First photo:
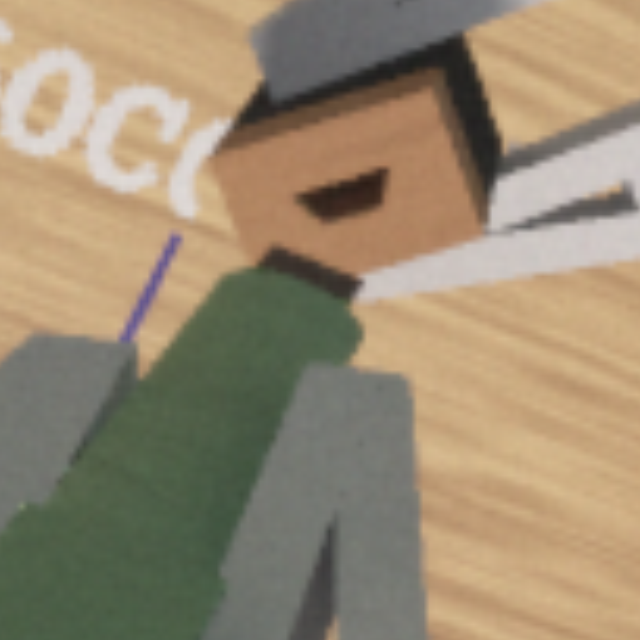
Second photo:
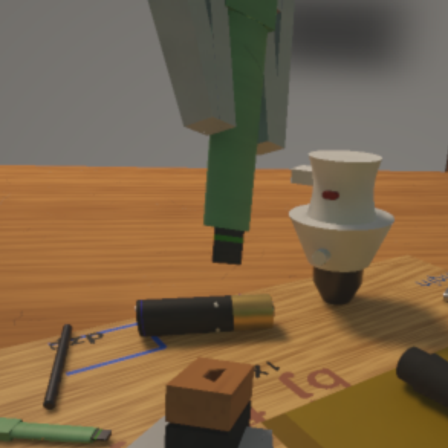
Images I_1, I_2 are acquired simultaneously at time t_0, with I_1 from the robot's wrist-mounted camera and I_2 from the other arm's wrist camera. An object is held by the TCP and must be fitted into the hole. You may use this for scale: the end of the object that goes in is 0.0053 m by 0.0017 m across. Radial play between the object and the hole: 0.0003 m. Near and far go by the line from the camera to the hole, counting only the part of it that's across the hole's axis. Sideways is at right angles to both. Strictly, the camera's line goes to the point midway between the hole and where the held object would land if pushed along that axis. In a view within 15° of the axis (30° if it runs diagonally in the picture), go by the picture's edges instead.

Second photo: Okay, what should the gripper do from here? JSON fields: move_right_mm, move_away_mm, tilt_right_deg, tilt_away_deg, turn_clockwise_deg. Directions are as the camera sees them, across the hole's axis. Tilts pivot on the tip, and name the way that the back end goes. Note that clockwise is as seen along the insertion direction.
{"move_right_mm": -0.7, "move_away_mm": 1.2, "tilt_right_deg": -2, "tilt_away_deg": -5, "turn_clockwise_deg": -40}
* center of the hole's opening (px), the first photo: [347, 198]
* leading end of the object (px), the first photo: [314, 274]
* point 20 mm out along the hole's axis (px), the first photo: [300, 306]
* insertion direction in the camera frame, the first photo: [-0.04, -0.24, 0.97]
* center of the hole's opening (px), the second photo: [213, 373]
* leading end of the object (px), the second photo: [224, 263]
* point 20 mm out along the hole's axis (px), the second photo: [219, 252]
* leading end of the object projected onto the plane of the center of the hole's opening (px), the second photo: [218, 376]
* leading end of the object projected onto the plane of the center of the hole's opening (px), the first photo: [355, 178]
